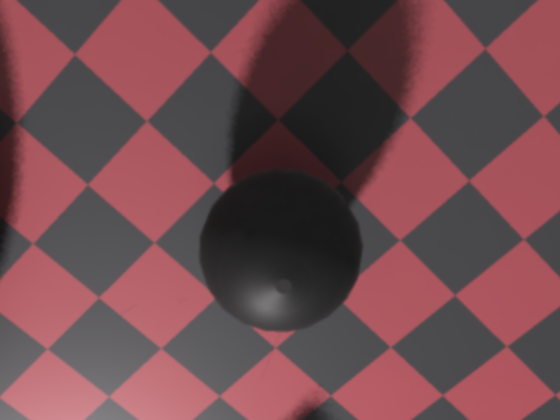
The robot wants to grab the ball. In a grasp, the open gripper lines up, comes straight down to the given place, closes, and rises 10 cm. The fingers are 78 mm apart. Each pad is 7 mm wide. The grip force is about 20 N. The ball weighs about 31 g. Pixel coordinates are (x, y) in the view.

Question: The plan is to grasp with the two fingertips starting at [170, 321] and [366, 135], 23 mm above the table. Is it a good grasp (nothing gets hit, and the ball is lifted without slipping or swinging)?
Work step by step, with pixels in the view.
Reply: Way in: clear.
The fingers overlap it by 23 mm from their tips.
Width at the pads: 44 mm
Once gripped, the pads press on it about 10° from head-on.
Weight: about 31 g
Center of mass: [280, 251], 7 mm horizontally from the middle of where it's gripped
The pads can hold that.
Answer: Yes.
